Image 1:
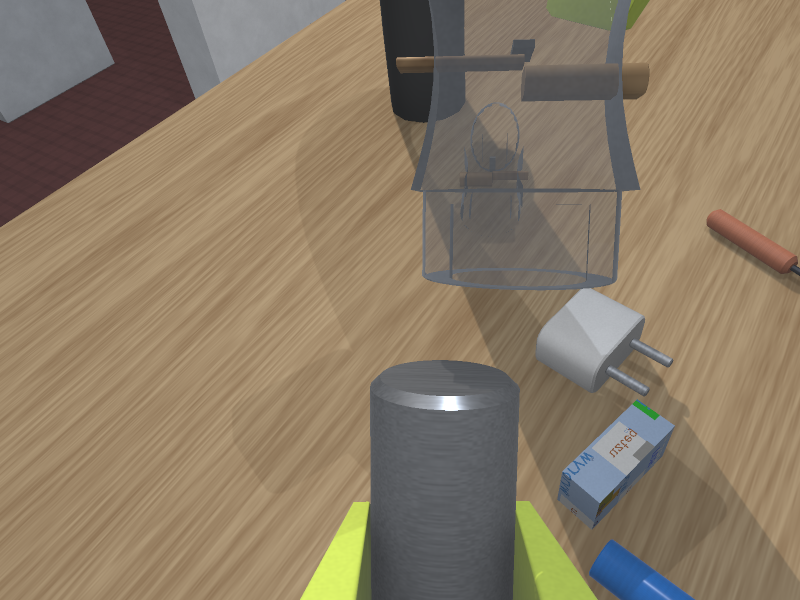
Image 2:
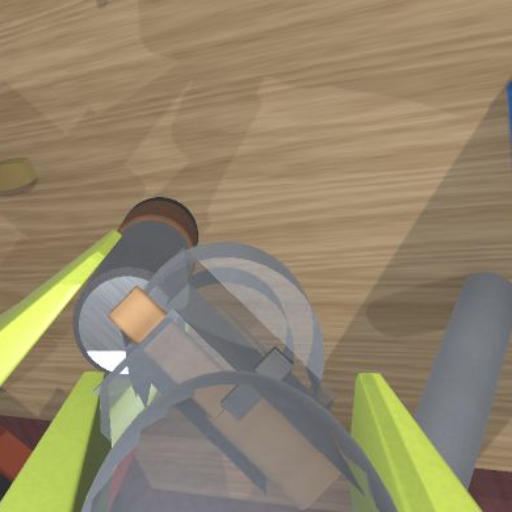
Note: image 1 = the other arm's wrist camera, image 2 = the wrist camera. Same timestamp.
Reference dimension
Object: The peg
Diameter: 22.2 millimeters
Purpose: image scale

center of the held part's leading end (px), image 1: [516, 277]
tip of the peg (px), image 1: [444, 376]
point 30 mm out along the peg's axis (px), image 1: [447, 170]
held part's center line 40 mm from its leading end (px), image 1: [524, 24]
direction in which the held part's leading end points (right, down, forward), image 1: [0.00, 0.99, 0.15]
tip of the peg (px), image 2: [127, 325]
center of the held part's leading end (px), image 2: [223, 330]
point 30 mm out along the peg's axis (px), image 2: [108, 379]
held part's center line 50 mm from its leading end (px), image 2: [231, 455]
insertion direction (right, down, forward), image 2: [0.02, -0.03, 1.00]
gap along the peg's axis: 13.2 mm
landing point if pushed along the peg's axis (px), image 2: [222, 310]
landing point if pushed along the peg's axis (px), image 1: [514, 354]
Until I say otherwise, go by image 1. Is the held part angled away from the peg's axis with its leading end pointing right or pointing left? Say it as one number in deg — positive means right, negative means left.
0
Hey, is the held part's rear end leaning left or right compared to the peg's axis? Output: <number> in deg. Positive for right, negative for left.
0
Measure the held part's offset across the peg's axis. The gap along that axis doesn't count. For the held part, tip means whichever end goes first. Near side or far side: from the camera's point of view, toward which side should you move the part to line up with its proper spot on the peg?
Near side
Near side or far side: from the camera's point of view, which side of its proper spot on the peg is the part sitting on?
Far side
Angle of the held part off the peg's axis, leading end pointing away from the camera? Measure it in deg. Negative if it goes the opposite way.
0
